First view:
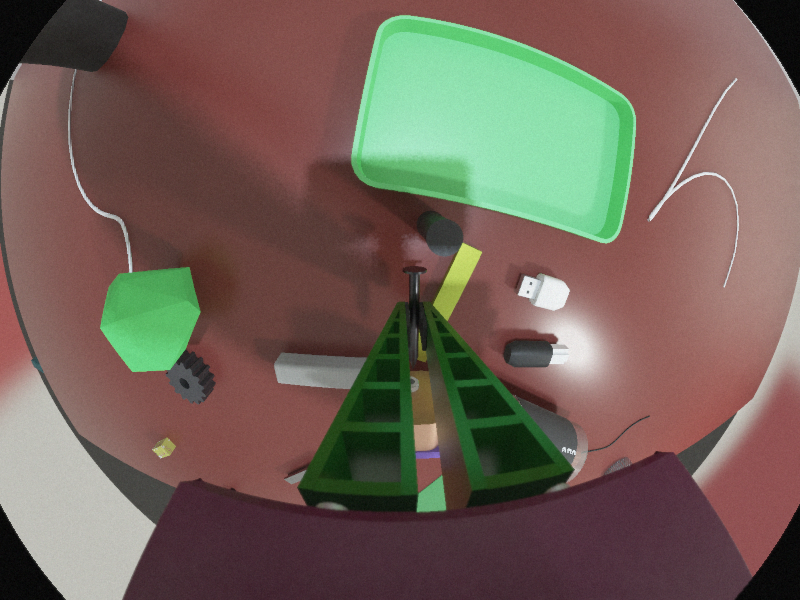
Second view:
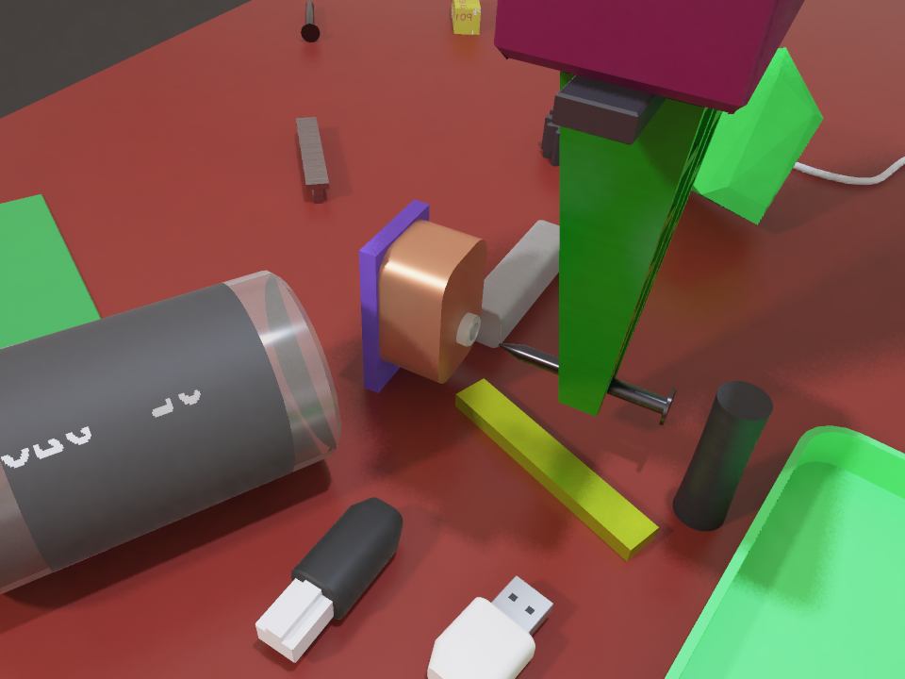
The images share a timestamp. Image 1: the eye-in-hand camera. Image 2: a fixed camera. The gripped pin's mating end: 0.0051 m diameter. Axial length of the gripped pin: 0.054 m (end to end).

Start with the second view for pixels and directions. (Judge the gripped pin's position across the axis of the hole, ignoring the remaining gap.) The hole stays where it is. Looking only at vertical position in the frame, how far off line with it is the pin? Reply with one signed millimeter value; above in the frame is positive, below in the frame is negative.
-0.8 mm
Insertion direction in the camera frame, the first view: [0.01, 0.93, 0.36]
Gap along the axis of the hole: 9.5 mm
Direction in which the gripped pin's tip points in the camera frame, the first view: [0.01, 0.93, 0.36]

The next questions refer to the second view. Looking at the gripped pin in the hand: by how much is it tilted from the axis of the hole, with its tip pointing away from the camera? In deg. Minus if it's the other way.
0
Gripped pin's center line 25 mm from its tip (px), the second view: (575, 372)
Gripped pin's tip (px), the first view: (413, 368)
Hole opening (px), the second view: (473, 331)
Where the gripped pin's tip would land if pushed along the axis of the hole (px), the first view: (412, 382)
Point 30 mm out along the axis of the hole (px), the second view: (562, 364)
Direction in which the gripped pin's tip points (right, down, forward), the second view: [-0.89, -0.34, 0.31]

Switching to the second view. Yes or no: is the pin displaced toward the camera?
Yes

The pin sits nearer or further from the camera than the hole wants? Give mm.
Nearer, 1.7 mm.
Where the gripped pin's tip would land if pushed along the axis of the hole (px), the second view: (471, 333)
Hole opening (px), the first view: (409, 381)
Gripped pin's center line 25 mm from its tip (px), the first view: (413, 326)
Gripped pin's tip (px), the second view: (499, 344)
